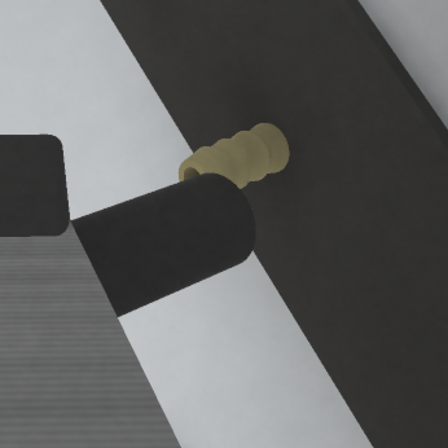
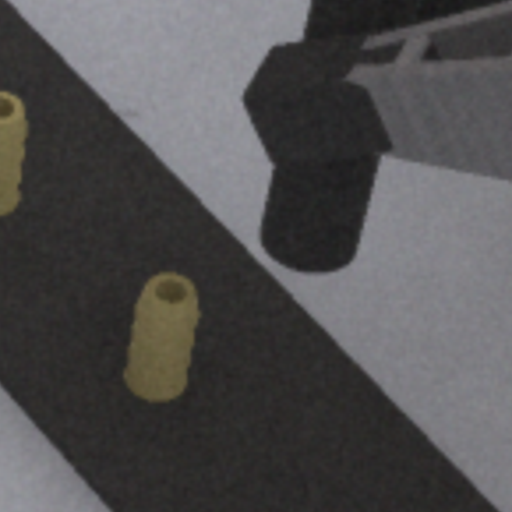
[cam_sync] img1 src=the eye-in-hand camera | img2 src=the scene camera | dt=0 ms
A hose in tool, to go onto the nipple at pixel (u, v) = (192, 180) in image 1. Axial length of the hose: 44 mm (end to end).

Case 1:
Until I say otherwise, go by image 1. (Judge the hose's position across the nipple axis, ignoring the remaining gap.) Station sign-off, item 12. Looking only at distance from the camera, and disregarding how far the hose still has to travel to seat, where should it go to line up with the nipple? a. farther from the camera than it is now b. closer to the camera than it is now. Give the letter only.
a
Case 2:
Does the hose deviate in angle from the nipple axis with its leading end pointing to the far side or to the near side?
Far side
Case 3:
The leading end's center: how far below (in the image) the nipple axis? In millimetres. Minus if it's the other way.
6.2
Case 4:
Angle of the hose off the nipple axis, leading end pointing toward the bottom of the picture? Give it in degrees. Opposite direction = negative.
3
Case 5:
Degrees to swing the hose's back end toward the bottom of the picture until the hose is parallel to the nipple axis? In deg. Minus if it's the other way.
3
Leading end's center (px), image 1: [219, 219]
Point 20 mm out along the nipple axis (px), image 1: [81, 228]
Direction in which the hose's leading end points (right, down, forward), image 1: [0.83, -0.30, 0.46]
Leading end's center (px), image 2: [307, 242]
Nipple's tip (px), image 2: [170, 291]
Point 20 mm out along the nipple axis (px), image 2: [191, 171]
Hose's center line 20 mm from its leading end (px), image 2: [338, 111]
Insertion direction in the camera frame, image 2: [-0.07, 0.64, 0.77]
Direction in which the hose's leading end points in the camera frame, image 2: [-0.10, 0.68, 0.72]
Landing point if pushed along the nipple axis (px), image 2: [295, 298]
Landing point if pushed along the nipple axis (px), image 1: [275, 193]
